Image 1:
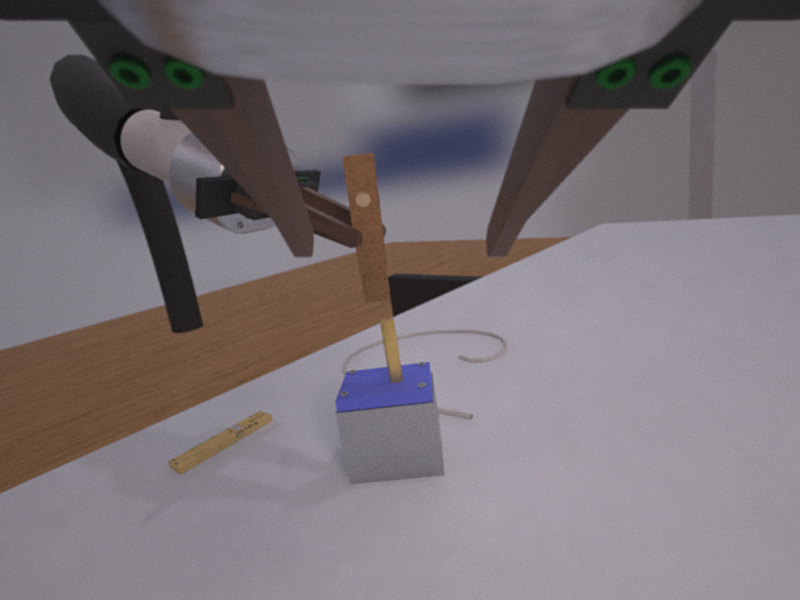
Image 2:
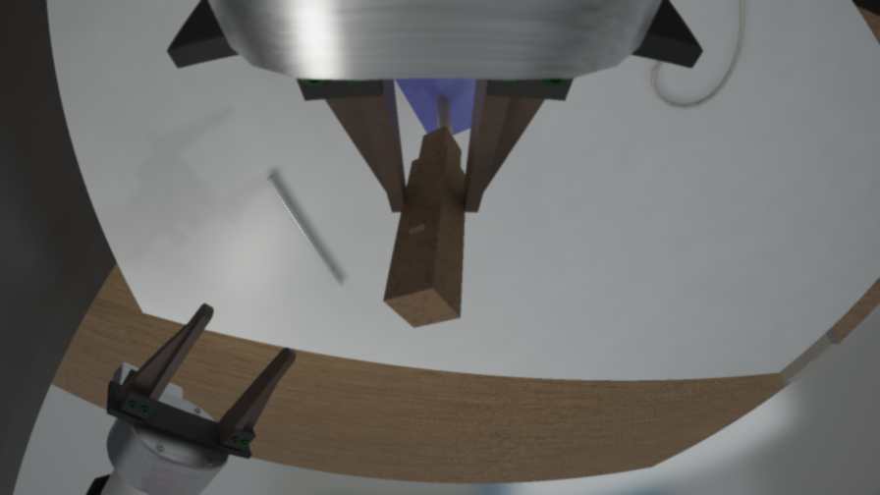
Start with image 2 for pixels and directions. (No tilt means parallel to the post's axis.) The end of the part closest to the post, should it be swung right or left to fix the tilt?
It should be swung left.
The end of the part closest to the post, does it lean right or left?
It leans right.
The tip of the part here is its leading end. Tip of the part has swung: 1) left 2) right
2
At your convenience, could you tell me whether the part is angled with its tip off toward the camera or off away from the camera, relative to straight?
Toward
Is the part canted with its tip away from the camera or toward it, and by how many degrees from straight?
Tip toward the camera, 5°
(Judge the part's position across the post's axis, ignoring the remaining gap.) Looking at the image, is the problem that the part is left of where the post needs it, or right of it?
It's left of it.
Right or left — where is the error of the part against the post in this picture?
Left
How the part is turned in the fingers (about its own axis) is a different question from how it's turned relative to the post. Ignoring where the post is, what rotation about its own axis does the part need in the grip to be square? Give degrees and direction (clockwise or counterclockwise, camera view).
30° clockwise
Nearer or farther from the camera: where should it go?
farther
